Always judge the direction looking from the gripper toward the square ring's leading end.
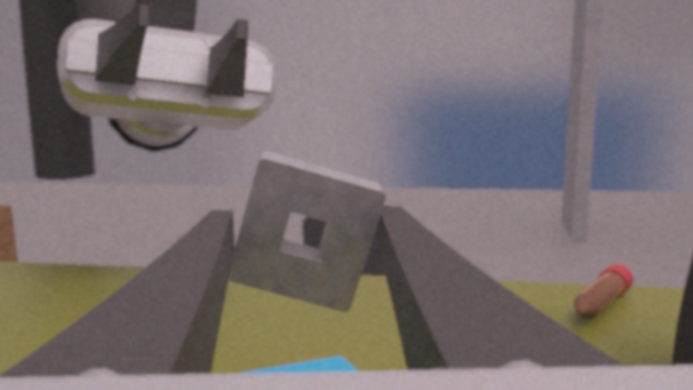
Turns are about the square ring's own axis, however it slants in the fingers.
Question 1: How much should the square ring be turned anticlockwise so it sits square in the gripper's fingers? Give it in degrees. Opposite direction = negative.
17
